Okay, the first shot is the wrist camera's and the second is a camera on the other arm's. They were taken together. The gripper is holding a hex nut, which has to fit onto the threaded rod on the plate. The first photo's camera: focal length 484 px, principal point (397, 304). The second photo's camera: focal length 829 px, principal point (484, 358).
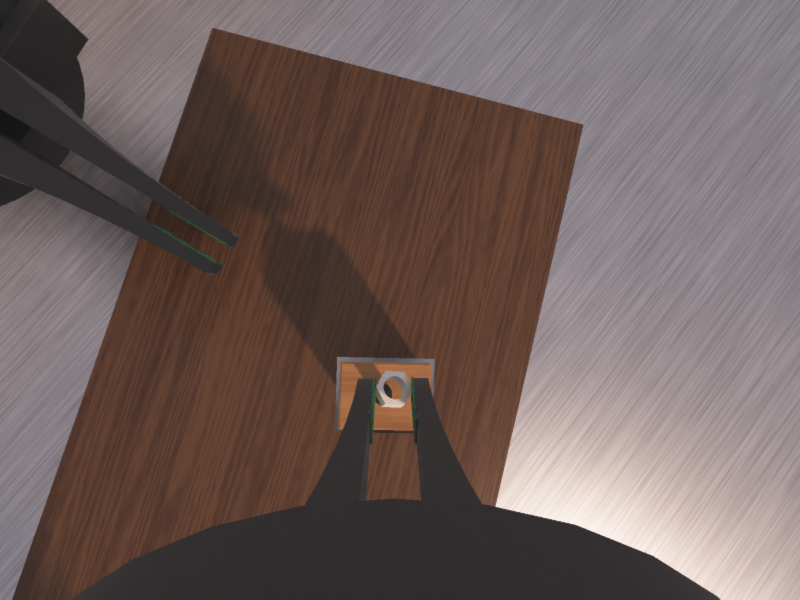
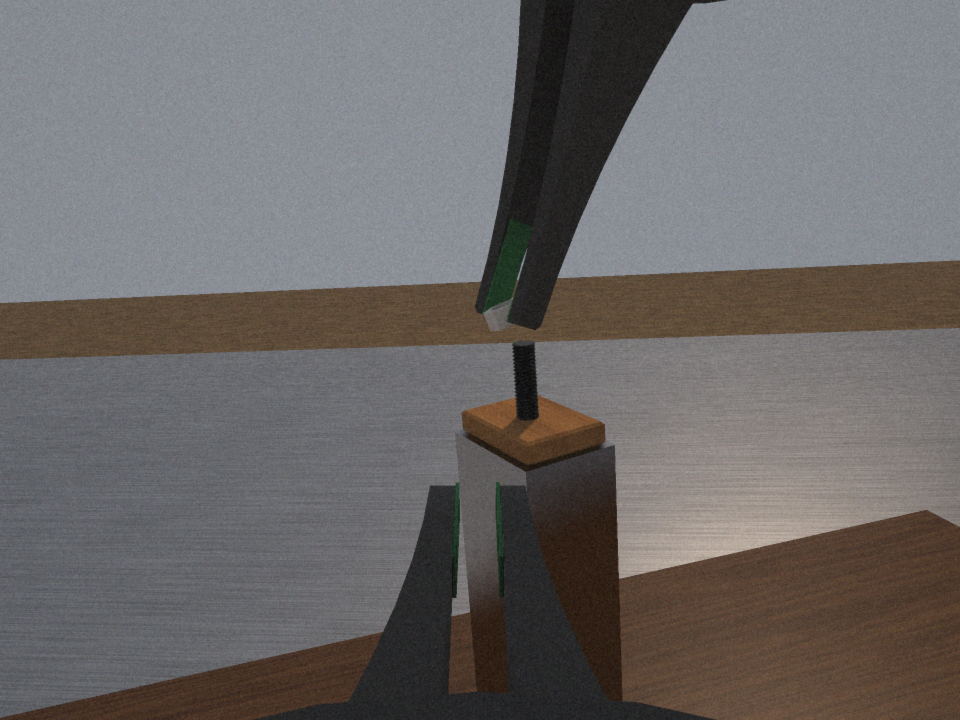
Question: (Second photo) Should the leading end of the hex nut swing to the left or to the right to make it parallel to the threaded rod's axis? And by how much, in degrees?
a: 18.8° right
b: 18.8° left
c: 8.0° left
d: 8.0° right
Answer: b
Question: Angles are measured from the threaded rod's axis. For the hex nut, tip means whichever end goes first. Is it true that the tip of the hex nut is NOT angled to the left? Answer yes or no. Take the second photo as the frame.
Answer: yes
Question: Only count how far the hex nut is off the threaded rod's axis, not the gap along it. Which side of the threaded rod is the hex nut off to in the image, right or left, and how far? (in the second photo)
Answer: Left, 2.8 mm
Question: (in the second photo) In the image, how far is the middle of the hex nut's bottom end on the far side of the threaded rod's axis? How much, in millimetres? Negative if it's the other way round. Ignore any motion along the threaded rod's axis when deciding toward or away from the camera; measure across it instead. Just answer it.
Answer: 1.3
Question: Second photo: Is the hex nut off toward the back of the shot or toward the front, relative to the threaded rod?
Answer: Toward the back
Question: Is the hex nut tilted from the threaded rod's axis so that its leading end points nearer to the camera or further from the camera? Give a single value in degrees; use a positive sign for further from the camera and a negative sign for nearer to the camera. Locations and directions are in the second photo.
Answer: -2.8
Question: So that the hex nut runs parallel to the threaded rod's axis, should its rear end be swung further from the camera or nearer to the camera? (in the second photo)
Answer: Nearer
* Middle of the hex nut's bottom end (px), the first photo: (391, 391)
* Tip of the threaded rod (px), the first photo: (382, 395)
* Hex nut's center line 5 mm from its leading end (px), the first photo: (394, 387)
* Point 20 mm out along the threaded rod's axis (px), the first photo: (381, 400)
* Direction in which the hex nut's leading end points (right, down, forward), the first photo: [-0.23, 0.37, 0.90]
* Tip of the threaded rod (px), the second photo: (523, 343)
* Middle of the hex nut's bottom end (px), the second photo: (511, 323)
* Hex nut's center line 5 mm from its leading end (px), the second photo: (503, 305)
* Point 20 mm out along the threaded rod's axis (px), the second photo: (518, 264)
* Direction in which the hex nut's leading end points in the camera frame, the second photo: [0.39, 0.90, 0.19]
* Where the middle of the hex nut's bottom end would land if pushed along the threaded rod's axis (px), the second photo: (512, 342)
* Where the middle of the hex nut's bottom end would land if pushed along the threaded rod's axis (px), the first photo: (391, 390)
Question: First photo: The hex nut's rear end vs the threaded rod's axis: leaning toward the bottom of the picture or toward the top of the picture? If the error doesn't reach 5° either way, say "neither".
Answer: Up
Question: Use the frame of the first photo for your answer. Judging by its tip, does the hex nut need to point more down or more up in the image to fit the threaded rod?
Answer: up
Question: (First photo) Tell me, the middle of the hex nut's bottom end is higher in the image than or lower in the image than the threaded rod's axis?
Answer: Higher
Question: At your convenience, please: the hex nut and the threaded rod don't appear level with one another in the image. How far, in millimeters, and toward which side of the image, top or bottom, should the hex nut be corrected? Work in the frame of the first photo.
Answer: Toward the bottom, 1.6 mm
